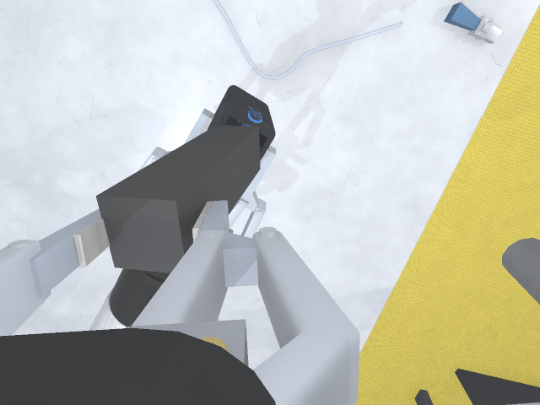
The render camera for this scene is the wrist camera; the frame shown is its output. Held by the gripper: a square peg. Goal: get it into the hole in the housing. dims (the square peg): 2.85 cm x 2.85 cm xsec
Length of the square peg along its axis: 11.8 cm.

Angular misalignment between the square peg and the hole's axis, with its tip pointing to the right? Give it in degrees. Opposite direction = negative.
+14.2
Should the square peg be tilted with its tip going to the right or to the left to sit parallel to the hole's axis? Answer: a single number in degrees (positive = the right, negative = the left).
-14.2
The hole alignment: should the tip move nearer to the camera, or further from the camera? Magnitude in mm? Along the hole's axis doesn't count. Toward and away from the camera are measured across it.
0 mm
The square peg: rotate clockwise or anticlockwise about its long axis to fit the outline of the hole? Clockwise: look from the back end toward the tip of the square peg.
Clockwise
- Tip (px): (238, 147)
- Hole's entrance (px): (238, 145)
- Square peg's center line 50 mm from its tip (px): (212, 171)
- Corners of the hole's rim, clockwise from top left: (229, 115), (267, 137), (246, 172), (209, 153)
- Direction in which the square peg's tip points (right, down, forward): [0.19, -0.41, 0.89]
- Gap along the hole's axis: 4 mm
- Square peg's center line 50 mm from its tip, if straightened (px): (235, 174)
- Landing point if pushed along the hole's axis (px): (238, 145)
